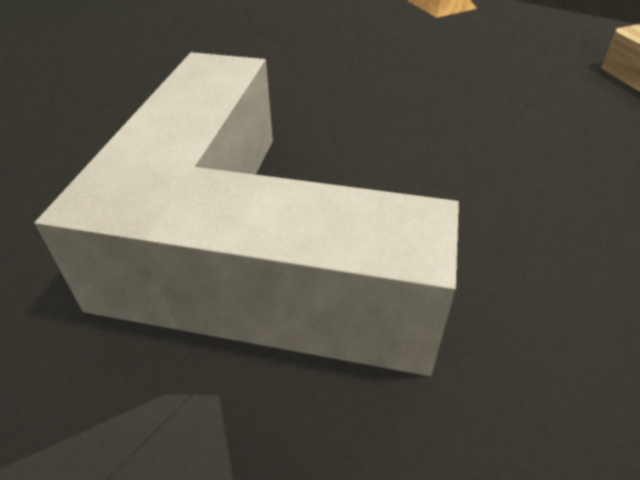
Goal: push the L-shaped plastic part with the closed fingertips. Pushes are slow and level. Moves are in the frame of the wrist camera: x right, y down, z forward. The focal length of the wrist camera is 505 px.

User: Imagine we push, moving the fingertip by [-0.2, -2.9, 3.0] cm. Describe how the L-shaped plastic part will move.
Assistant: It slides along with almost no turn.
